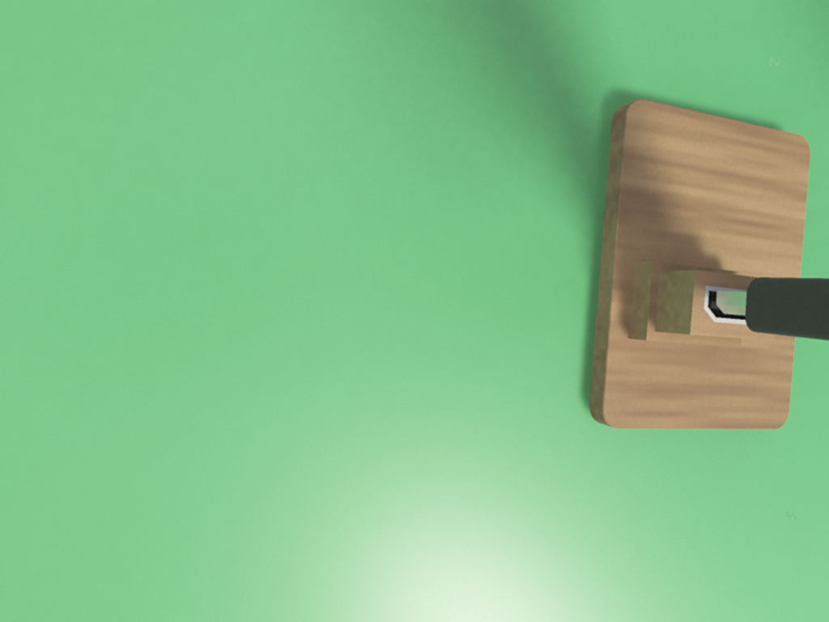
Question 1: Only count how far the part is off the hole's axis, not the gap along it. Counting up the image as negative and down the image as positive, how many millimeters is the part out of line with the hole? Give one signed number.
-0.8 mm
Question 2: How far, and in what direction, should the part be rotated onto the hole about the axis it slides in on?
4 degrees clockwise
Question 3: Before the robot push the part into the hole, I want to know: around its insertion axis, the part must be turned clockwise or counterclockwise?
Clockwise
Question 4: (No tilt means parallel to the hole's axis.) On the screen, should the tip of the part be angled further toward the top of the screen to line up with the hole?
No
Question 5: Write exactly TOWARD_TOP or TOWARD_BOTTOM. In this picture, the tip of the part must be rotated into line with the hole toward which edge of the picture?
TOWARD_BOTTOM
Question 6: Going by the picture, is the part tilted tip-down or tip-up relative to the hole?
tip-up
